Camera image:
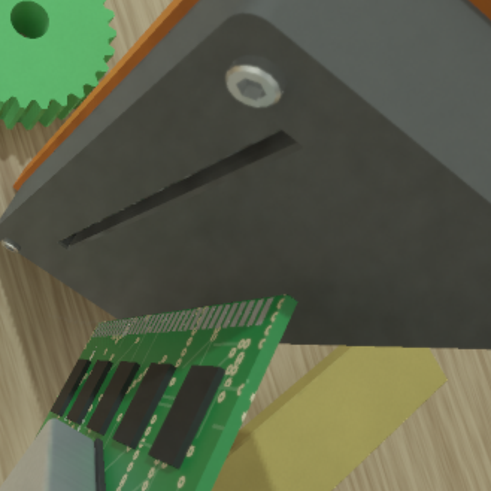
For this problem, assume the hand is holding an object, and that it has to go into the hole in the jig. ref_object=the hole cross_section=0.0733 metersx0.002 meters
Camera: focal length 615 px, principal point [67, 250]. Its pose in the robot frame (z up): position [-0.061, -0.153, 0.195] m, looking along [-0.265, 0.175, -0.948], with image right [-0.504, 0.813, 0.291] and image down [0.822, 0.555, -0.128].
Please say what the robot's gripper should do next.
Twist the object 3° clockwise, as seen from its tail end. Shift the object 12 mm to the left and 16 mm toward the viewer. Then guide it straight in.

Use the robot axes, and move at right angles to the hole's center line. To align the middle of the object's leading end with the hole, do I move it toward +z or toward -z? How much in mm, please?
12 mm +z

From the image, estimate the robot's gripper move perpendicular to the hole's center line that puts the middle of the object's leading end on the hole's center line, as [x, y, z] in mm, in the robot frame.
[0.0, -16.7, 11.6]

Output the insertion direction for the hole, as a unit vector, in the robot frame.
[-1.00, 0.00, 0.00]
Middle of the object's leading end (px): [165, 314]
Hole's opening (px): [133, 213]
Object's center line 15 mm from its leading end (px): [123, 394]
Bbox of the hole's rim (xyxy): [60, 137, 288, 248]
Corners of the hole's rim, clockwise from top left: [60, 242], [273, 137], [288, 149], [68, 248]
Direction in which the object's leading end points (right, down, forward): [0.49, -0.83, 0.26]
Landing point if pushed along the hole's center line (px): [183, 280]
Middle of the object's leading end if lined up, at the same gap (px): [110, 251]
